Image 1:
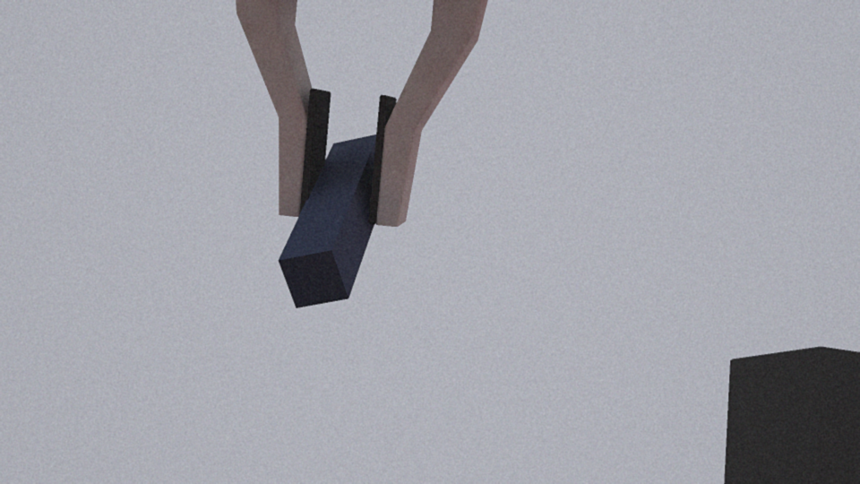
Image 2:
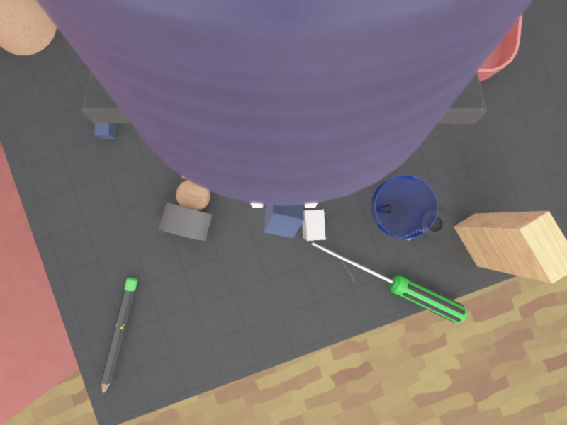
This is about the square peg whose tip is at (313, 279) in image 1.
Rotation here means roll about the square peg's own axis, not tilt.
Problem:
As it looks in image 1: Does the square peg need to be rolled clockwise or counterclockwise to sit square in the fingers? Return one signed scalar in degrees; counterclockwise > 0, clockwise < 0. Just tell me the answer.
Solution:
-18
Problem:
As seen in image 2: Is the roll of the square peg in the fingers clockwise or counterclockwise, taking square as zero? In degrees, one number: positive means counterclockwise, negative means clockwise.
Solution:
-18
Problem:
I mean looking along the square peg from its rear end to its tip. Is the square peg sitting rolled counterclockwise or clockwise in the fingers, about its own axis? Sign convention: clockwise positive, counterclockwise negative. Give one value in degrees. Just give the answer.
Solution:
18
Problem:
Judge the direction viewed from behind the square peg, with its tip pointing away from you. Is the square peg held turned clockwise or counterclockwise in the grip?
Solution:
Clockwise
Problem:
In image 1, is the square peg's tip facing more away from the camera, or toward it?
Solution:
Toward
